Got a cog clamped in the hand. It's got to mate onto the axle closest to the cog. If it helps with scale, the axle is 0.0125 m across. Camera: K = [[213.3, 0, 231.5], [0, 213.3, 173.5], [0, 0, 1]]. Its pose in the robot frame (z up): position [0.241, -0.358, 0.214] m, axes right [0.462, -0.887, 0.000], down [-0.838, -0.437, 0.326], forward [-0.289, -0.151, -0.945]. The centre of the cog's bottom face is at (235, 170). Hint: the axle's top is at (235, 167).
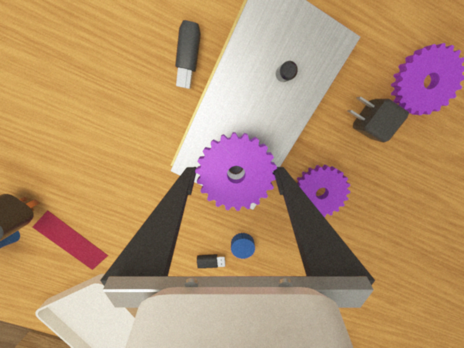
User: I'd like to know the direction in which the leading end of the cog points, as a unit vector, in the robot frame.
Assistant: [0.00, 0.00, -1.00]

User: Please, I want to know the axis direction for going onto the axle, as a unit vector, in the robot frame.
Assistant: [0.00, 0.00, -1.00]

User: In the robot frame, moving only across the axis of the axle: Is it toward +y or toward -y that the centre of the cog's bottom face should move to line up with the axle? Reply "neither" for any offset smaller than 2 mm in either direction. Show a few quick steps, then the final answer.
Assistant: Move to the right ≈ -0.1 mm, along [0.51, -0.86, 0.00]
Move further from the camera ≈ -0.1 mm, along [-0.86, -0.51, 0.00]
y: -0.1 × -0.86 + -0.1 × -0.51 = 0.1 mm
Final answer: neither

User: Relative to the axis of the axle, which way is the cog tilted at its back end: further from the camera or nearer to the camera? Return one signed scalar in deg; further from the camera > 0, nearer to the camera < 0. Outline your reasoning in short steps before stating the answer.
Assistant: If it were straight, the cog would be seen about 18° from end-on
It's seen about 18° from end-on
Its back end leans 18 - 18 = 0°
Final answer: 0
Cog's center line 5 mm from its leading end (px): (236, 173)
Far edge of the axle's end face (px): (236, 173)
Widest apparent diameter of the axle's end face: 11 px
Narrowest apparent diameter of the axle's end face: 11 px
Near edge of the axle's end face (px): (235, 162)
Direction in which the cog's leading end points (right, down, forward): [0.00, -0.33, 0.95]

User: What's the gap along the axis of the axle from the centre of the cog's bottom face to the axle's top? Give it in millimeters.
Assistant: Unclear from this far: about 3 to 21 mm. A closer look would help.
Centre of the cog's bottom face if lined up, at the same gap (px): (235, 170)
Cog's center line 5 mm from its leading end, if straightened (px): (236, 173)
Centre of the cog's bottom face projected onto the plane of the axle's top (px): (235, 167)
